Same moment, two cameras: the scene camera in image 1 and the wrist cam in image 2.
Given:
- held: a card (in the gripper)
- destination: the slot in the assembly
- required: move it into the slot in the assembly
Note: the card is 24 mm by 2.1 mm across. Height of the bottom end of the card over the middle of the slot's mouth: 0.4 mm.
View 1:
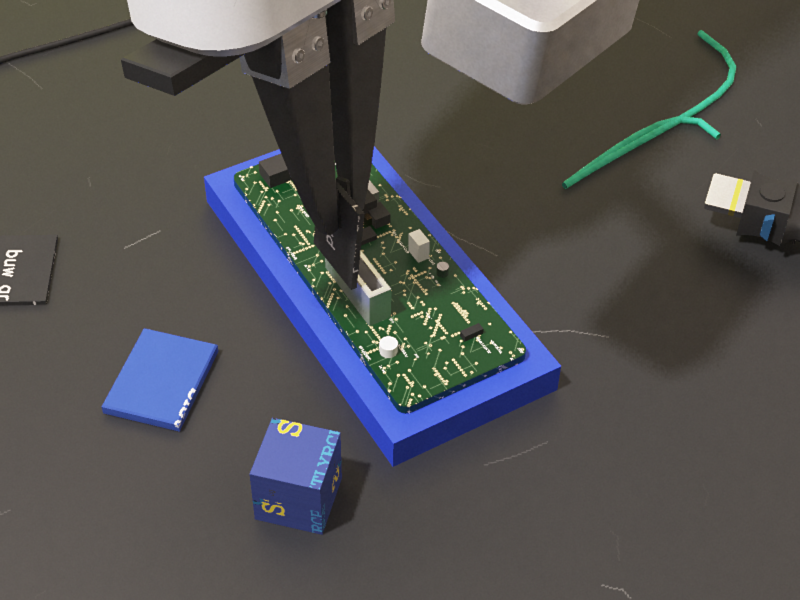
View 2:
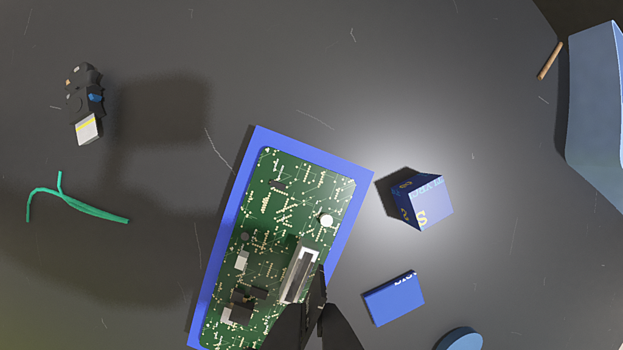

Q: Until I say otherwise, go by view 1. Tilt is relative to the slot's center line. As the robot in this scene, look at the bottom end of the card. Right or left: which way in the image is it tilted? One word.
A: left
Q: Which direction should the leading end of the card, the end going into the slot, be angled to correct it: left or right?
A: right
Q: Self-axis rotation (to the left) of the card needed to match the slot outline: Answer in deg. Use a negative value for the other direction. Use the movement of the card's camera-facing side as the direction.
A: 1.7
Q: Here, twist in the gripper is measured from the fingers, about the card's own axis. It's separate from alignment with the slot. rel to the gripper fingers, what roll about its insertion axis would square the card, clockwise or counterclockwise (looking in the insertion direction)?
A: counterclockwise
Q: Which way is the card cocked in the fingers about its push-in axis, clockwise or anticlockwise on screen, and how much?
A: clockwise, 19.7°
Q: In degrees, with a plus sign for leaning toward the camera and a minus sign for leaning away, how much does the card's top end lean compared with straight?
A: -2.1°
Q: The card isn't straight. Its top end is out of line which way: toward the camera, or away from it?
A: away
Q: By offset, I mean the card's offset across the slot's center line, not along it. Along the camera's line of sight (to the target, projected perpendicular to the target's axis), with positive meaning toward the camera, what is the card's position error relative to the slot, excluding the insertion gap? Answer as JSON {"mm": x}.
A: {"mm": 1.4}
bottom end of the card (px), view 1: (334, 265)
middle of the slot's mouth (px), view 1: (357, 262)
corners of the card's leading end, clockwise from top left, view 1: (313, 243), (319, 241), (356, 288), (350, 290)
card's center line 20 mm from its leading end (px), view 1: (338, 219)
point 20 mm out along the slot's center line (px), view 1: (356, 218)
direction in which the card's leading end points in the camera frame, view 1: [-0.10, 0.70, 0.71]
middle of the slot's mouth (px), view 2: (298, 278)
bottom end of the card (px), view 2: (311, 287)
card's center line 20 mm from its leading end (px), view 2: (311, 309)
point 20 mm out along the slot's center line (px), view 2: (300, 301)
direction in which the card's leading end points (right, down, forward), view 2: [0.00, -0.02, 1.00]
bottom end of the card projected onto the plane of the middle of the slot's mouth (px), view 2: (311, 286)
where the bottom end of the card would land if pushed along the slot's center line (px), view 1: (334, 266)
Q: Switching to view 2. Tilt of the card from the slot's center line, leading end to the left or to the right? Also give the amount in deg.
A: 4.5 degrees right
